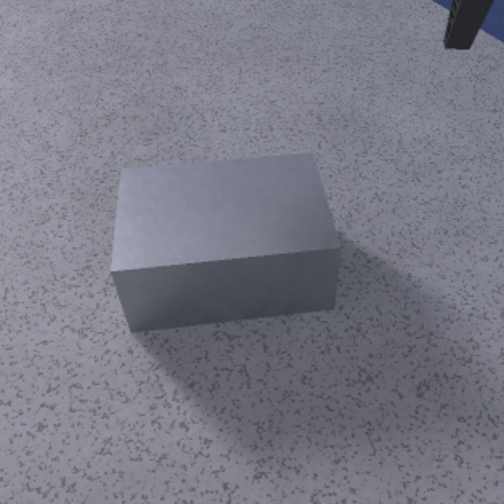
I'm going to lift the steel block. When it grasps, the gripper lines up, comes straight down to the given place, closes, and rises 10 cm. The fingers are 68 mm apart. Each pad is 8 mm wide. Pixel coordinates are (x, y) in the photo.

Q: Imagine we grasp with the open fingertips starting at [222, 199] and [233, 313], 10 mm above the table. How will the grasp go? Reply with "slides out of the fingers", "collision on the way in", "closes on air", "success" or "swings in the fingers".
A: success
